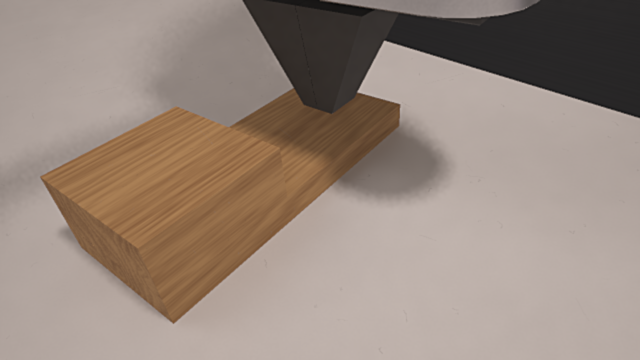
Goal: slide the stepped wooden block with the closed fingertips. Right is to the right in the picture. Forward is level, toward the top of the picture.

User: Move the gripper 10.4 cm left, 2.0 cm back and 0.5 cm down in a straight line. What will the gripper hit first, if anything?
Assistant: The stepped wooden block
